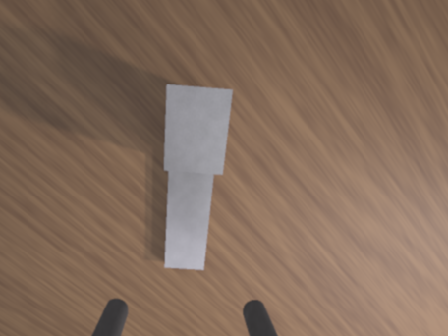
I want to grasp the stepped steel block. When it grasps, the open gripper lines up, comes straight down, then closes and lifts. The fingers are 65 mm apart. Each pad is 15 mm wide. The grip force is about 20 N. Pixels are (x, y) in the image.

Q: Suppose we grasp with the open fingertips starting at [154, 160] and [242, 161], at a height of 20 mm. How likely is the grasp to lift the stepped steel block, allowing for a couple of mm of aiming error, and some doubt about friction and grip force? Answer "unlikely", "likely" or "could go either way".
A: likely
